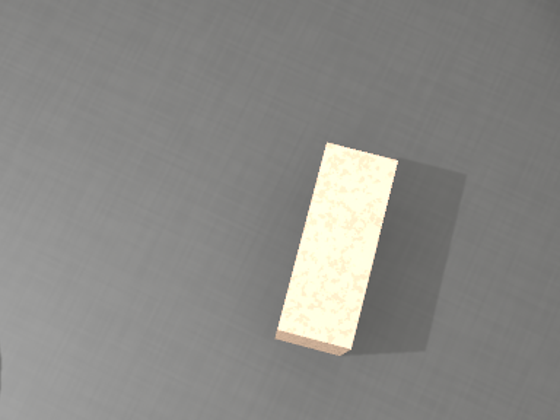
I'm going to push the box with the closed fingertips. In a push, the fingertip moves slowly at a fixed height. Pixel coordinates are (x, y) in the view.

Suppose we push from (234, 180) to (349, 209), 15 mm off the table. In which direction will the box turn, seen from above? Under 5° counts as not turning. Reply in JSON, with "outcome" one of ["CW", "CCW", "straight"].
{"outcome": "CW"}
